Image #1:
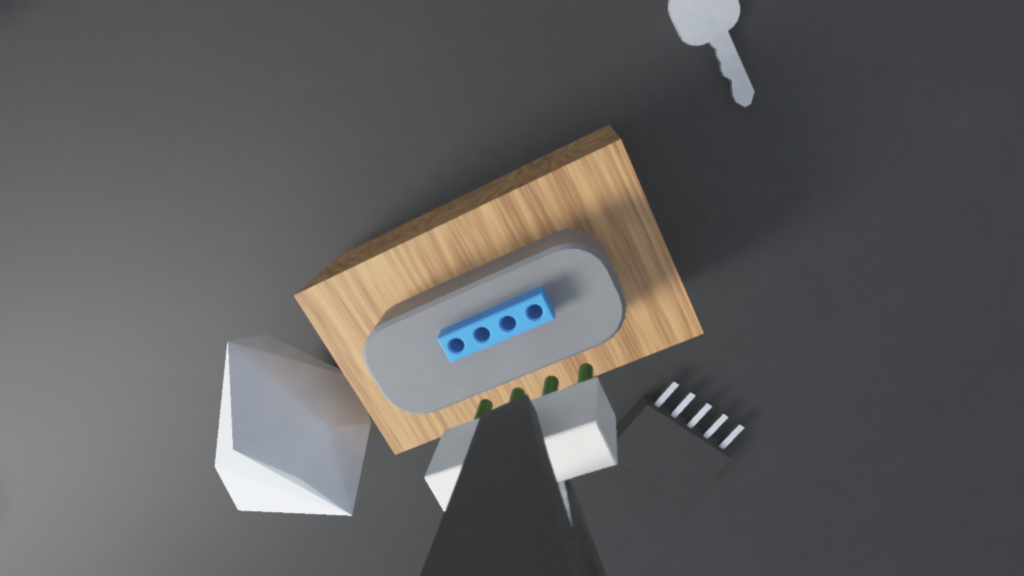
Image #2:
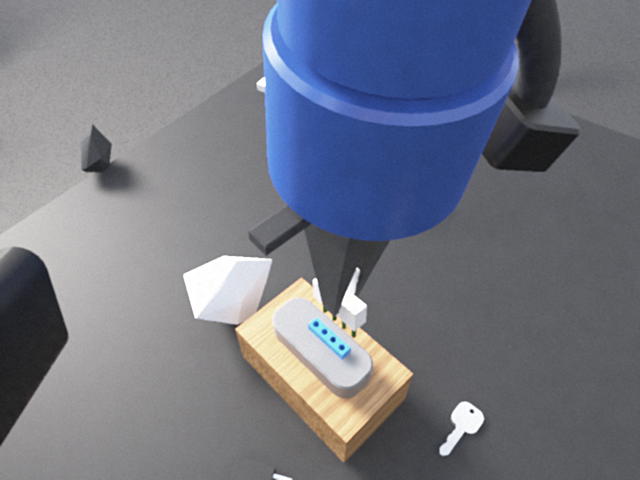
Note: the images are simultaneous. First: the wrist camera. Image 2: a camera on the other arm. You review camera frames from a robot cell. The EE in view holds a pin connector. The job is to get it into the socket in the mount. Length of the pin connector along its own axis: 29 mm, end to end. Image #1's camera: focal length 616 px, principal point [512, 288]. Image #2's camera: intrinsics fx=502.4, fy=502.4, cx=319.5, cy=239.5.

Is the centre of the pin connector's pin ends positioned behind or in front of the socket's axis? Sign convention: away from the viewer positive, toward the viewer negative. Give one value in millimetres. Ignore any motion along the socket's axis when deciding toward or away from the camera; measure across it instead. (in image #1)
-4
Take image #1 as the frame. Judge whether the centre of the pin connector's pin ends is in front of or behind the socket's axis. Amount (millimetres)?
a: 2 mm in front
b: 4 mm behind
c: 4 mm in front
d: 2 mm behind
c
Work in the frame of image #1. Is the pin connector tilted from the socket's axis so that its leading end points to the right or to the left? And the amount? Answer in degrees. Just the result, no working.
3.5° right
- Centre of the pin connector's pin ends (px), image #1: [534, 387]
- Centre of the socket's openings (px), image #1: [495, 329]
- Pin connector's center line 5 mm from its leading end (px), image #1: [532, 399]
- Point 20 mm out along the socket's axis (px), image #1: [487, 363]
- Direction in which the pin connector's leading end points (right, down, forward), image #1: [0.13, -0.34, 0.93]
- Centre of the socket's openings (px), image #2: [329, 335]
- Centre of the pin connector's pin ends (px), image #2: [339, 322]
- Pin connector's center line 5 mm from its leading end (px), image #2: [339, 318]
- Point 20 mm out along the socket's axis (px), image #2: [329, 319]
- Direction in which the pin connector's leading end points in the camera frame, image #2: [0.03, 0.68, 0.73]
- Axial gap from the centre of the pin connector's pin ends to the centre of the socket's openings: 35 mm
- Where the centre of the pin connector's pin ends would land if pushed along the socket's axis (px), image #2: [338, 350]
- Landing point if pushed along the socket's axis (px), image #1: [539, 323]
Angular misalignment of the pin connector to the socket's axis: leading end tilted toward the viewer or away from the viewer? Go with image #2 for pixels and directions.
Toward
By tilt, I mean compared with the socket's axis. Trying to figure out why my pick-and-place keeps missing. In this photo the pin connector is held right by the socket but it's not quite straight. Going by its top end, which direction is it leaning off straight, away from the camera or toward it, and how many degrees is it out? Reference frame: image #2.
Away from the camera, 3.4°
